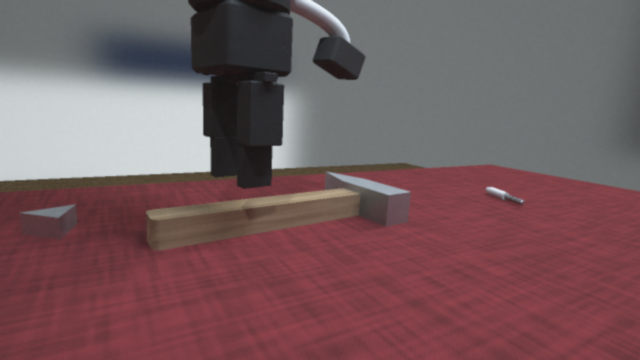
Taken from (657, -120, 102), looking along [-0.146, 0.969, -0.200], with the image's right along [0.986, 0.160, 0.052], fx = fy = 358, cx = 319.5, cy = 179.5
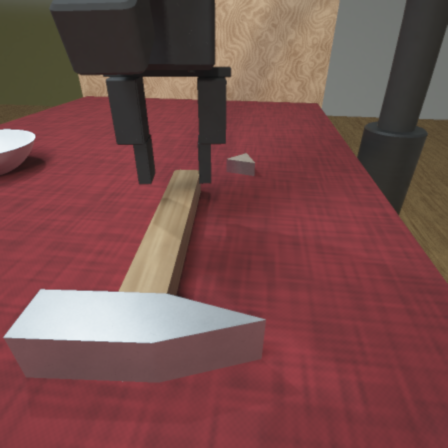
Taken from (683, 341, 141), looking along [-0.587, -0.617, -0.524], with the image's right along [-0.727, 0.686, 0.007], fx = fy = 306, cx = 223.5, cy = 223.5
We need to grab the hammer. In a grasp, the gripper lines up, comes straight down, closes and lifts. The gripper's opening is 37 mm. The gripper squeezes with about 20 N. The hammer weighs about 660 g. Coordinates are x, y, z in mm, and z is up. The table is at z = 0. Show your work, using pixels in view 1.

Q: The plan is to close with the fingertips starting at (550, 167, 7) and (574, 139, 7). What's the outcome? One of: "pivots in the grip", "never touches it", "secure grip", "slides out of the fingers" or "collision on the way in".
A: Open fingertips: (246, 214) and (263, 227)
Their height above the table: 7 mm
Way in: clear.
The fingers overlap it by 15 mm from their tips.
Width at the pads: 27 mm
Once gripped, the pads press on it about 5° from head-on.
Weight: about 660 g
Center of mass: (356, 198), 110 mm horizontally from the middle of where it's gripped
That's more twist than the pads can resist.
Answer: pivots in the grip
